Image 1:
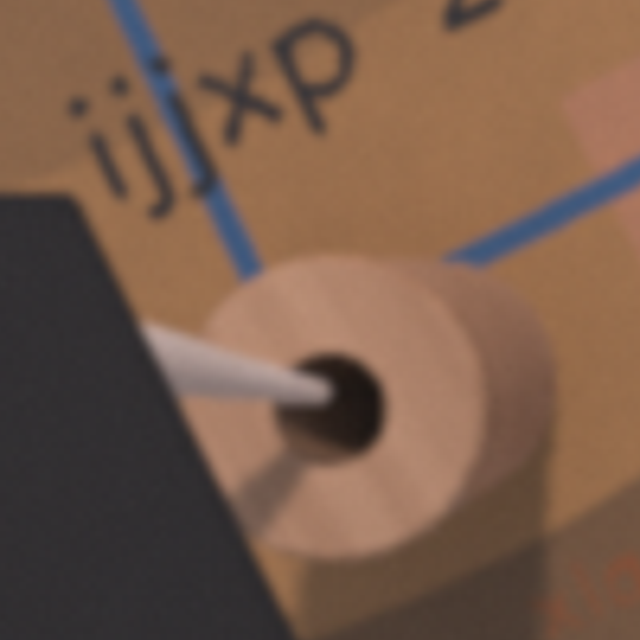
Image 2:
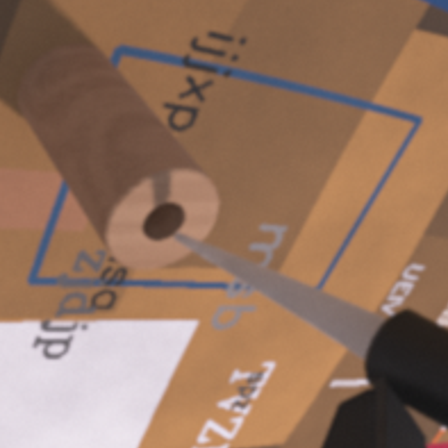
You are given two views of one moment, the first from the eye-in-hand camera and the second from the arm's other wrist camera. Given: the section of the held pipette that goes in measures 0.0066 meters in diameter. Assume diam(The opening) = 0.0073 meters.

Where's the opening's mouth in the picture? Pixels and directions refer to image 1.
[330, 409]
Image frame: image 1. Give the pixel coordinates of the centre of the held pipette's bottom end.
[320, 392]
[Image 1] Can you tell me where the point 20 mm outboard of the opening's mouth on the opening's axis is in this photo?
[261, 427]
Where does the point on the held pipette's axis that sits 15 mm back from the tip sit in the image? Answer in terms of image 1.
[183, 367]
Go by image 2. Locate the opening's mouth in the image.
[164, 221]
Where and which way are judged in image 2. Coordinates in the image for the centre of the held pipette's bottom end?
[177, 236]
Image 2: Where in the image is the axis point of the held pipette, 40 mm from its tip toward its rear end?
[393, 348]
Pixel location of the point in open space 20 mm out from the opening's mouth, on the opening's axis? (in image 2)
[222, 302]
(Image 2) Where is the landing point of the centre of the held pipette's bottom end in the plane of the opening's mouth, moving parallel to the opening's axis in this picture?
[168, 224]
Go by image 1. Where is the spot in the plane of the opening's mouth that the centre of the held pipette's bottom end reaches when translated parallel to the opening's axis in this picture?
[329, 390]
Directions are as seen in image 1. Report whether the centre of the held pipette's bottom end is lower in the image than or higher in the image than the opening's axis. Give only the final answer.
Higher
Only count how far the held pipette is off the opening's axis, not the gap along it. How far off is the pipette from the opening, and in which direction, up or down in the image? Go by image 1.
1.2 mm up
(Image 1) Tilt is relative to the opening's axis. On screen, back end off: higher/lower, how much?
Higher, 8°
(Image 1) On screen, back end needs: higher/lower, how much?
Lower, 8°
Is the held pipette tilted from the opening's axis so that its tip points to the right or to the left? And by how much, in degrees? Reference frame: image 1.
Right, 20°
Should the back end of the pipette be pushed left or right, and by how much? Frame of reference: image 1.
Right, 20°
